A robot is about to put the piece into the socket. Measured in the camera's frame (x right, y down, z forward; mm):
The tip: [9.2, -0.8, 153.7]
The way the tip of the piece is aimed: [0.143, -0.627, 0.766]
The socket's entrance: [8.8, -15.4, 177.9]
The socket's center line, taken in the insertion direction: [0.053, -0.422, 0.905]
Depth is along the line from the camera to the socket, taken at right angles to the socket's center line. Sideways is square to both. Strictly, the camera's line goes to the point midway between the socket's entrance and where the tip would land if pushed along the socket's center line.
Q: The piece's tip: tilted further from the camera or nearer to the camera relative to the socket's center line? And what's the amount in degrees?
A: nearer, 14 degrees

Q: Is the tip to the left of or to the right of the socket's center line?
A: right

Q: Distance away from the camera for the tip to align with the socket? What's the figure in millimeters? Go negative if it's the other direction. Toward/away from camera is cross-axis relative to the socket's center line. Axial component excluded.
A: -3.0

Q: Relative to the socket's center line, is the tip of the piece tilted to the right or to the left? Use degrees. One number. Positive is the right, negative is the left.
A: 5
